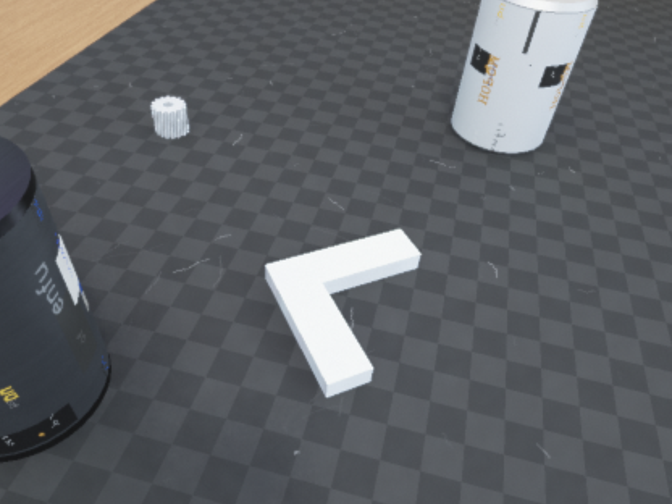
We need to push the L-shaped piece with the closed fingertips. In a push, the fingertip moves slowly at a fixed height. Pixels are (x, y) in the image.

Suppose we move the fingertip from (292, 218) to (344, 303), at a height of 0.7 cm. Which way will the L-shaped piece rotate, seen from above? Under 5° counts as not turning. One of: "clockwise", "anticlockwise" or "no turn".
no turn

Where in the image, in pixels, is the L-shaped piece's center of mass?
(336, 292)

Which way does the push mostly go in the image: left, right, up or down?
down
